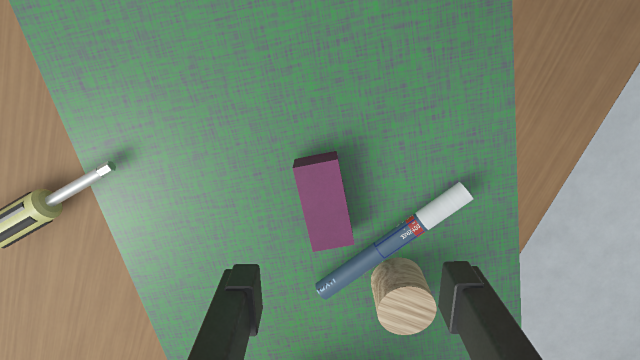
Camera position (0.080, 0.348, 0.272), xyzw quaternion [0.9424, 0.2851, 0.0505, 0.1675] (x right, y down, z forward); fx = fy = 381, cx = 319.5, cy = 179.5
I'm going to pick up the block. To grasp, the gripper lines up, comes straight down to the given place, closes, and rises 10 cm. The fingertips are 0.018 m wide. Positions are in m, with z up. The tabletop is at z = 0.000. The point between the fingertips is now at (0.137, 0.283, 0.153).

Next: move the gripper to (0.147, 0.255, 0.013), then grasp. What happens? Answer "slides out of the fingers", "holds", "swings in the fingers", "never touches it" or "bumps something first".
holds

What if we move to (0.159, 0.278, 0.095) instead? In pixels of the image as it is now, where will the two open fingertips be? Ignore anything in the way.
(307, 246) and (432, 244)

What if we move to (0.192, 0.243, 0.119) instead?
(323, 352) and (452, 350)

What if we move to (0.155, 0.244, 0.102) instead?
(267, 296) and (390, 295)

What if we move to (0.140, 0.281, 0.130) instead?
(272, 261) and (426, 259)

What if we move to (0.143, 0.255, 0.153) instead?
(238, 344) and (405, 342)

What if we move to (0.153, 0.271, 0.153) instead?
(280, 327) and (451, 325)

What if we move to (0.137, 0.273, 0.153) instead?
(248, 305) and (423, 303)

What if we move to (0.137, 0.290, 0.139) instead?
(275, 253) and (440, 250)
